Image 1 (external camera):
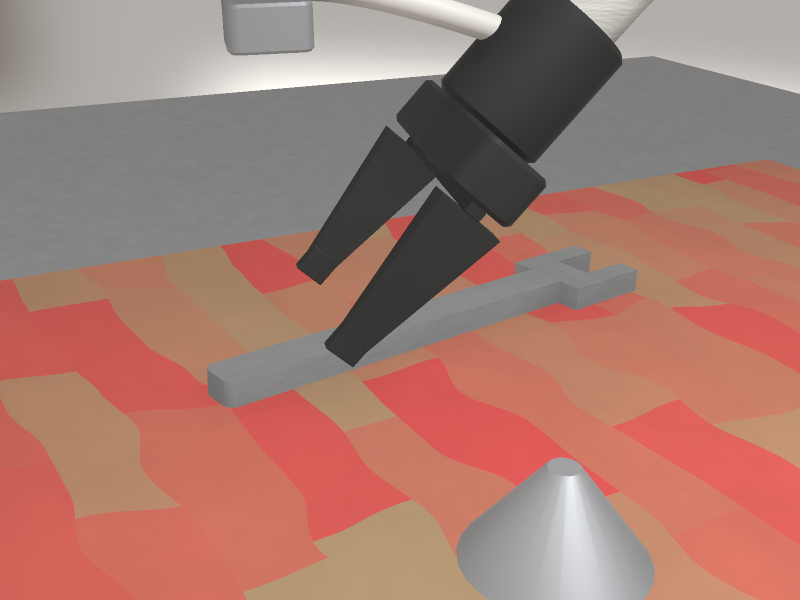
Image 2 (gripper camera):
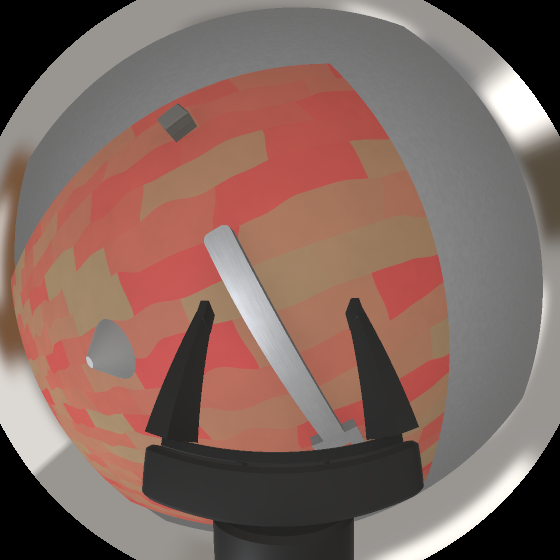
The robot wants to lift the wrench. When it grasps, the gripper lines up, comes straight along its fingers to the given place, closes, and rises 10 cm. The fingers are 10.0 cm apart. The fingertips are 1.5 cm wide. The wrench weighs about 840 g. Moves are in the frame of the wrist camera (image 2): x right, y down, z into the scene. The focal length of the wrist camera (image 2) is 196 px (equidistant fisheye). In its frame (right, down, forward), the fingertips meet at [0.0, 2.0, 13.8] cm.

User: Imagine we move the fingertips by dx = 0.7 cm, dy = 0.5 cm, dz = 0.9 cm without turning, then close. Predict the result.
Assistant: It slips out of the fingers as they lift.
